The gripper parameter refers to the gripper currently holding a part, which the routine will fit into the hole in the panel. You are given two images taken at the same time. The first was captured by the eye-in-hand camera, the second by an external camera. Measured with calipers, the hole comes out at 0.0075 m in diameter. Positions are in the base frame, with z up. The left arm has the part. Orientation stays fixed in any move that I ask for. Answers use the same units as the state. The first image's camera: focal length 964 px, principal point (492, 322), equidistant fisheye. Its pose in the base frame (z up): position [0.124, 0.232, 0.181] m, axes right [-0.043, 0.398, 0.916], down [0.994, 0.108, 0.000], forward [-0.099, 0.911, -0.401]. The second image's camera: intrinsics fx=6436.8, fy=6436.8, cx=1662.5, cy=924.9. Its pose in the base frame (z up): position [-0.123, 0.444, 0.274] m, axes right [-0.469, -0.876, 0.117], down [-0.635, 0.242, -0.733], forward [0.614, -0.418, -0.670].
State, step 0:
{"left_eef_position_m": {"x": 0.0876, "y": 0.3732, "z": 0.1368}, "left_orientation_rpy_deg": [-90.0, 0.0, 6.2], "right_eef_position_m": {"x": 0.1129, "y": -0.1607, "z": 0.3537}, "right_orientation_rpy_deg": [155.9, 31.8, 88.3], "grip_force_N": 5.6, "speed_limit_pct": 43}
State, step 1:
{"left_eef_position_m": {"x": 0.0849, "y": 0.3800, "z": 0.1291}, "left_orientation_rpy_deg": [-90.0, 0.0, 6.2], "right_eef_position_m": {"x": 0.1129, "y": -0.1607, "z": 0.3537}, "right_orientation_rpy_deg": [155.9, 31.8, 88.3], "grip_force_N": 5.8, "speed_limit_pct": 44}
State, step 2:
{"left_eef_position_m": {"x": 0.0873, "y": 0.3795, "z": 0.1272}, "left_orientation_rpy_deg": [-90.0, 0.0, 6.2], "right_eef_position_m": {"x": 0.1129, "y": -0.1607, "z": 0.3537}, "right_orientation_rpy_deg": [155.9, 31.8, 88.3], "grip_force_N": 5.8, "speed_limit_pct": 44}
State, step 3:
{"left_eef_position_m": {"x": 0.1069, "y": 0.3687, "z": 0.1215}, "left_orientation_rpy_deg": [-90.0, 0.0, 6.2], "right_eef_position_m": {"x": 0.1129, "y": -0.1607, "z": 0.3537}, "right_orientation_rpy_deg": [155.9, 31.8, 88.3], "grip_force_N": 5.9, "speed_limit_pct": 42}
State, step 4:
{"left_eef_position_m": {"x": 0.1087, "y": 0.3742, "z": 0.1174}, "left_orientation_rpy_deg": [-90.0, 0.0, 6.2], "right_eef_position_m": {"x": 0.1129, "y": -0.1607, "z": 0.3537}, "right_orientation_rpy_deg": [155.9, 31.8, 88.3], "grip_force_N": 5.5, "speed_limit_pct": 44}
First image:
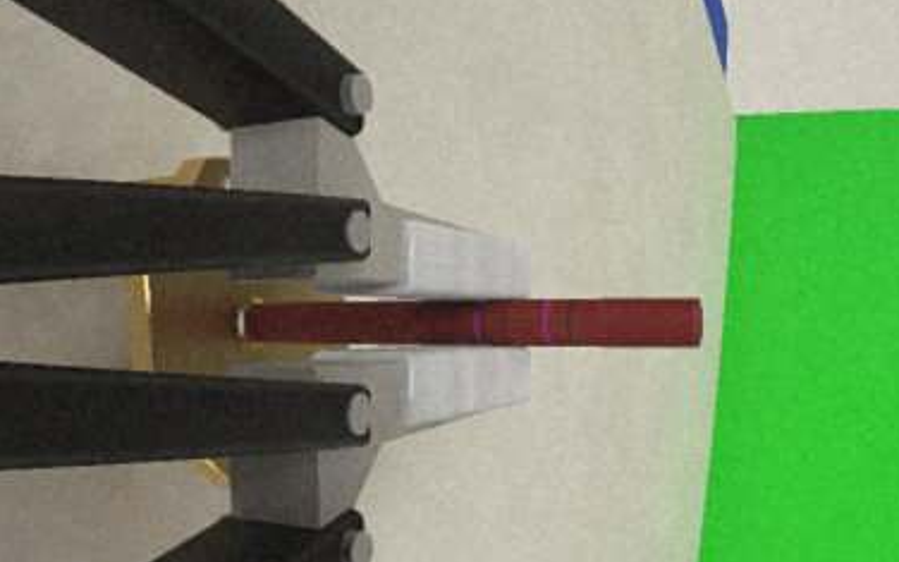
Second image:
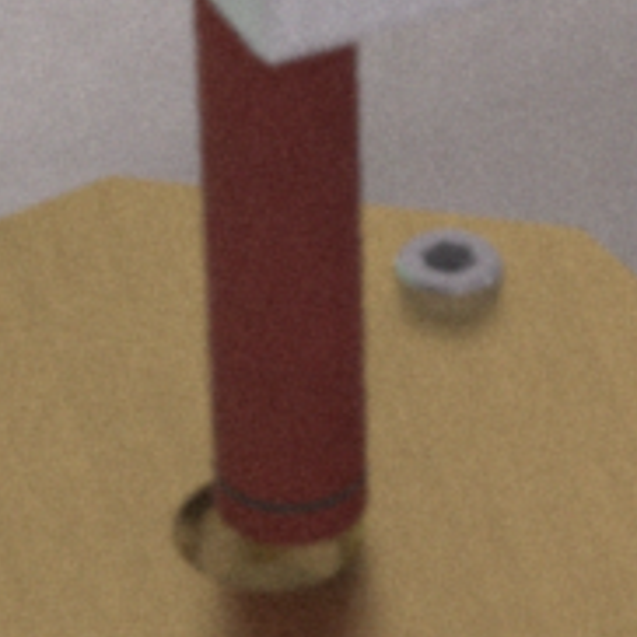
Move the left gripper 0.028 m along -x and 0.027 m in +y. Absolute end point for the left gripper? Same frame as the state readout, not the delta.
{"x": 0.0807, "y": 0.4012, "z": 0.1174}
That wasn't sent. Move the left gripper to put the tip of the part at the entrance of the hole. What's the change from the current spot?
{"x": -0.0001, "y": 0.0012, "z": -0.0014}
